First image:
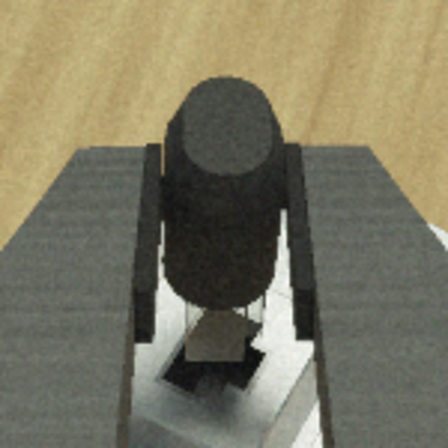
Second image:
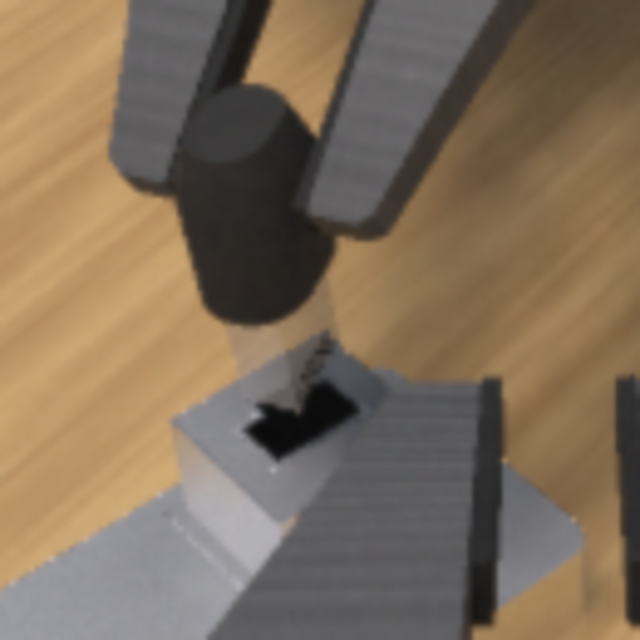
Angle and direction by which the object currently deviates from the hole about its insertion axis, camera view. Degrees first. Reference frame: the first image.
29° counterclockwise

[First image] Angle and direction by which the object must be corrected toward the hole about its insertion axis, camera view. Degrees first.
29° clockwise

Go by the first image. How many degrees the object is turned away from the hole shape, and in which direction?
29° counterclockwise

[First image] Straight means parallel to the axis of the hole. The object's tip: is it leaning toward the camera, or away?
toward

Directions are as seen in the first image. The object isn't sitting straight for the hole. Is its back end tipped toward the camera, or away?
Away

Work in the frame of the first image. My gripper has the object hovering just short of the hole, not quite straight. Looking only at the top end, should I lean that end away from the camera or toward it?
Toward the camera.

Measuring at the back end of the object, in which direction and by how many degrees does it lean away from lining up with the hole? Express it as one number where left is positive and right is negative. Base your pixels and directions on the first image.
-3°
